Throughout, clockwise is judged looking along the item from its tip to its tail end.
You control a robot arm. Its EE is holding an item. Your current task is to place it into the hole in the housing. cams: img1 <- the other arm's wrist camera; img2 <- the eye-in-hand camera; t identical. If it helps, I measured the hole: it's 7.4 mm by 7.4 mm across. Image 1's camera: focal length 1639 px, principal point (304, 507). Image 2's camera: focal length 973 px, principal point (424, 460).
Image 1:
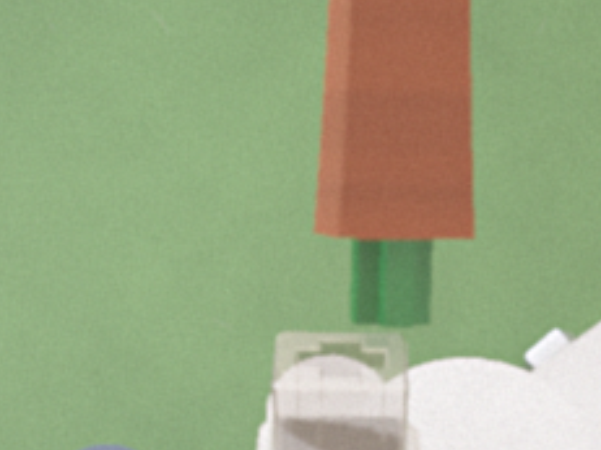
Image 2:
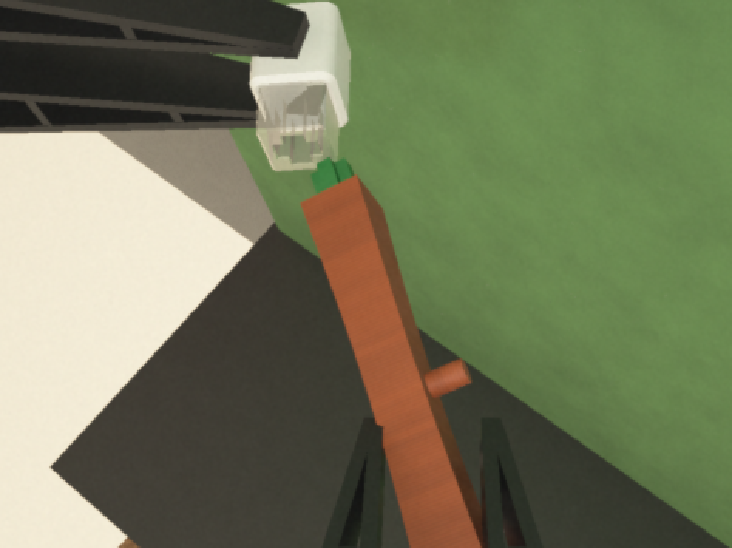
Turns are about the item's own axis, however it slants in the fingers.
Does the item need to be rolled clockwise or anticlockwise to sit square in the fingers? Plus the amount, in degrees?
19° anticlockwise
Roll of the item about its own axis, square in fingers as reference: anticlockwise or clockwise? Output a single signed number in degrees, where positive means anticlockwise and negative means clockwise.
-19
